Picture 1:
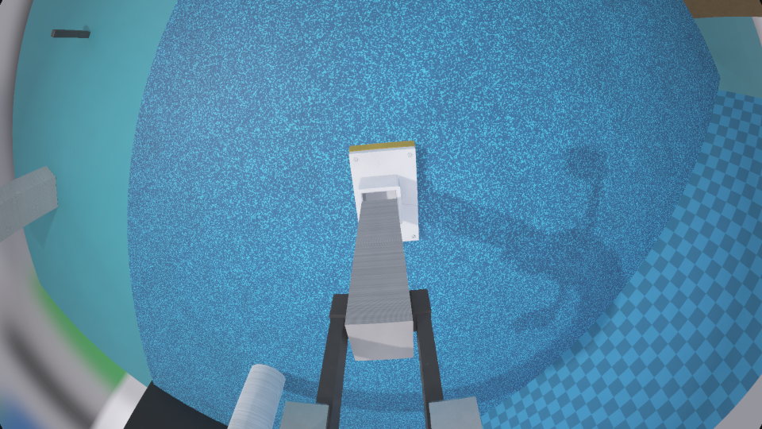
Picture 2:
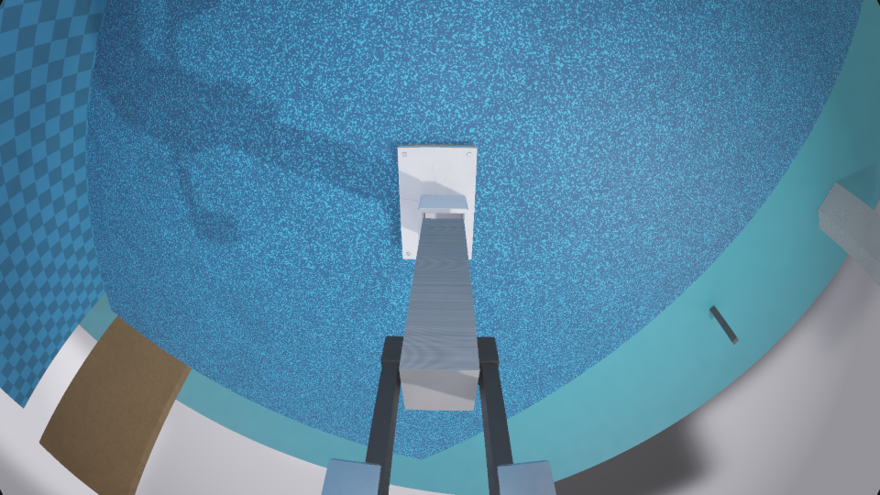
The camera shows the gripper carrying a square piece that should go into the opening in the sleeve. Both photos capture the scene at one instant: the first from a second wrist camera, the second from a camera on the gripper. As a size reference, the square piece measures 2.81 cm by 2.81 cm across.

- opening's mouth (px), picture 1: [380, 207]
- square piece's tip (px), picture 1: [380, 215]
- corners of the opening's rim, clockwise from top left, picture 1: [361, 193], [396, 191], [398, 221], [365, 223]
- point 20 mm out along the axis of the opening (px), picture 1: [380, 218]
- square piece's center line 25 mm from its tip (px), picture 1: [380, 230]
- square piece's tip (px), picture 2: [443, 236]
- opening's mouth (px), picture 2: [443, 231]
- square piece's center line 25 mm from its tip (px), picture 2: [442, 255]
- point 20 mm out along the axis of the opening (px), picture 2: [443, 244]
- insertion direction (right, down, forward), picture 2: [0.01, -0.48, 0.88]
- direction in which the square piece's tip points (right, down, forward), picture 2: [0.02, -0.49, 0.87]
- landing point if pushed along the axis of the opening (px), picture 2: [443, 229]
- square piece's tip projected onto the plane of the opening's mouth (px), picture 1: [380, 209]

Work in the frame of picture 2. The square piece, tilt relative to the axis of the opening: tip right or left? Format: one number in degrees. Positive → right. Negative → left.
+1

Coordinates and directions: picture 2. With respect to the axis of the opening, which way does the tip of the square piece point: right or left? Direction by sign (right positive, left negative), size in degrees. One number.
+1

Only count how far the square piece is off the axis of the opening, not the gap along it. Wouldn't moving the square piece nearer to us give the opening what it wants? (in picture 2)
No

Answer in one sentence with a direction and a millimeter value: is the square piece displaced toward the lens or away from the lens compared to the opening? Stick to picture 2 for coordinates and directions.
It is displaced 1.5 mm toward the lens.

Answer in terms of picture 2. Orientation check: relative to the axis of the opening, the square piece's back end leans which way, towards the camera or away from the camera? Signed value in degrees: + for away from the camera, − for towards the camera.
+1
